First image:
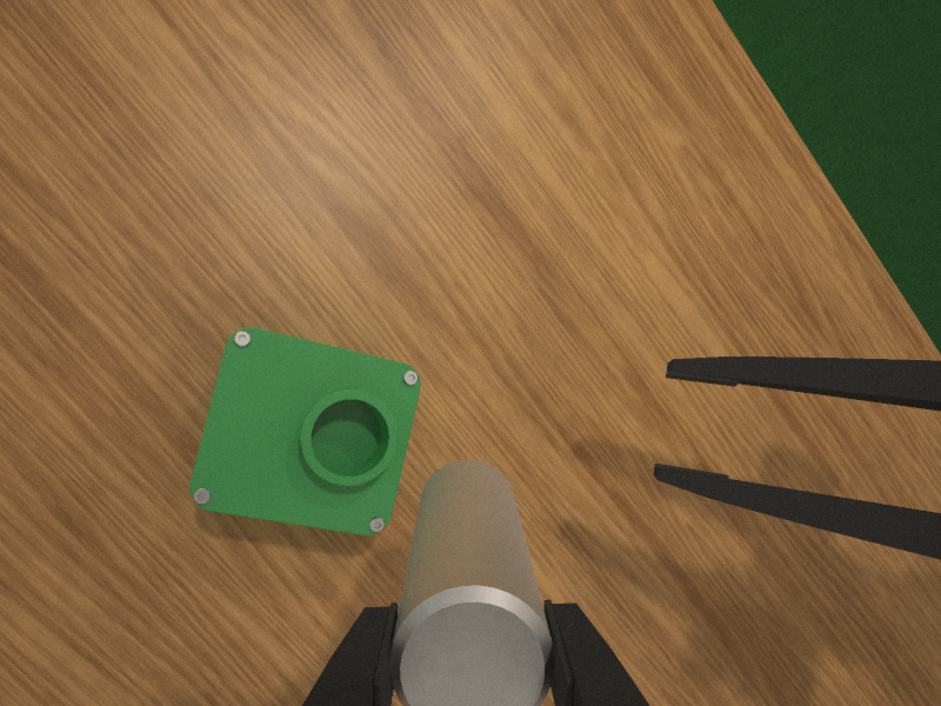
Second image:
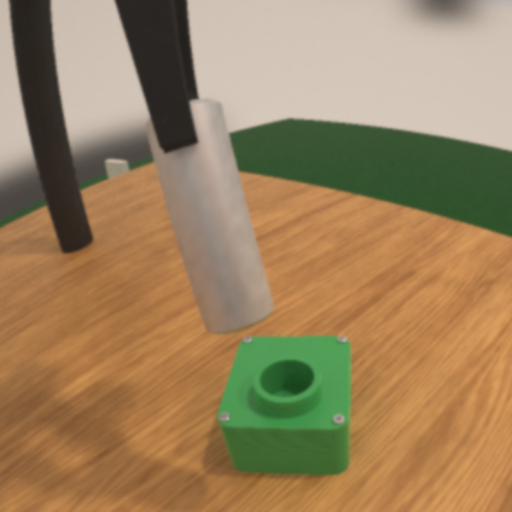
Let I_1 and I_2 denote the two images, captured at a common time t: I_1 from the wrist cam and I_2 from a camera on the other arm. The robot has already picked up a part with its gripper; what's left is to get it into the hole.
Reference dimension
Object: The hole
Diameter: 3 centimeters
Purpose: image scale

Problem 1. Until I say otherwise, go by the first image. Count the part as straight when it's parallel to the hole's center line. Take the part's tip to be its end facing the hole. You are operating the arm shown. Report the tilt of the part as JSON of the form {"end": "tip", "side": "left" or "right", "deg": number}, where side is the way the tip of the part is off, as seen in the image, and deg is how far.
{"end": "tip", "side": "right", "deg": 16}

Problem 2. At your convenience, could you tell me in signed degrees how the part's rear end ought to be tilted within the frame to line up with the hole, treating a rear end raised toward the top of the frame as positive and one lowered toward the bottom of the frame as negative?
+8°

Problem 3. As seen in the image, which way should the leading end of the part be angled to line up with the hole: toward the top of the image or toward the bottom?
bottom

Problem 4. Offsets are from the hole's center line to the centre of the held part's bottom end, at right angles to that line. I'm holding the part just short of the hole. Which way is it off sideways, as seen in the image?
Right.

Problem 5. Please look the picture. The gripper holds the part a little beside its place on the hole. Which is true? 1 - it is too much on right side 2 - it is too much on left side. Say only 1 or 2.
1

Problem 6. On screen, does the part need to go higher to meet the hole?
Yes
